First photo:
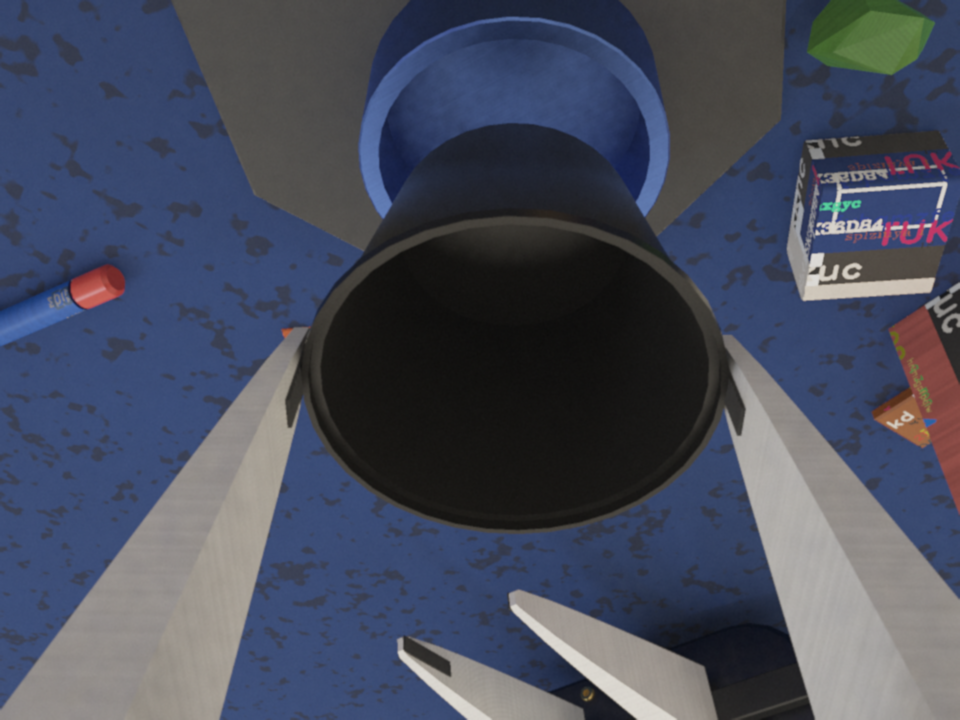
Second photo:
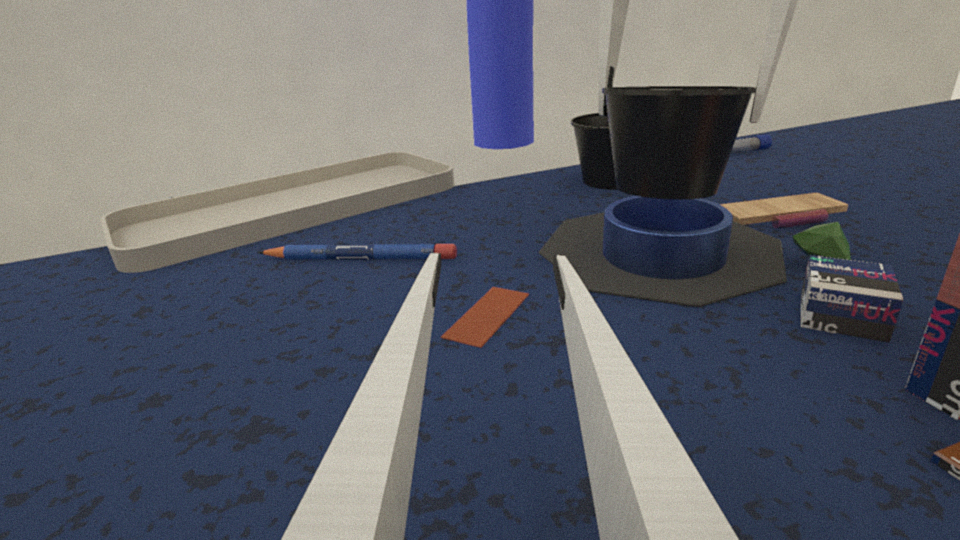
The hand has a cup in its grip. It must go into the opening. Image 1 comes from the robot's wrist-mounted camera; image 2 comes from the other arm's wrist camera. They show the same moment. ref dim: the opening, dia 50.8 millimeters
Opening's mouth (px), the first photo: [513, 164]
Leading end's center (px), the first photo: [513, 232]
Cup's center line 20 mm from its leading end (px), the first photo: [513, 298]
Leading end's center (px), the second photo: [665, 189]
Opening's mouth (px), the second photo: [666, 212]
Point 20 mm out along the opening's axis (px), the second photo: [670, 171]
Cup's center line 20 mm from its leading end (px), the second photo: [670, 145]
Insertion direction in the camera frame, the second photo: [0.06, 0.90, 0.43]
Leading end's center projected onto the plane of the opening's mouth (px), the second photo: [662, 216]
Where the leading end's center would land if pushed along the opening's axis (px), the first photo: [513, 189]
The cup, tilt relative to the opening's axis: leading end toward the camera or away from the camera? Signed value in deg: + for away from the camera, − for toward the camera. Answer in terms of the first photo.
6
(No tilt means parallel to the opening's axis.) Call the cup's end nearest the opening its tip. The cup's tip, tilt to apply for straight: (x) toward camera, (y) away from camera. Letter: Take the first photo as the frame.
x
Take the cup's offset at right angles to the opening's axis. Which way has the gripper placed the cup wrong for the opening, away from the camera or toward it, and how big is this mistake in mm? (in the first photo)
Away from the camera, 5.7 mm.
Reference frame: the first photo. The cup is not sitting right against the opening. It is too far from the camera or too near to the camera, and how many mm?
Too far from the camera, by 5.7 mm.
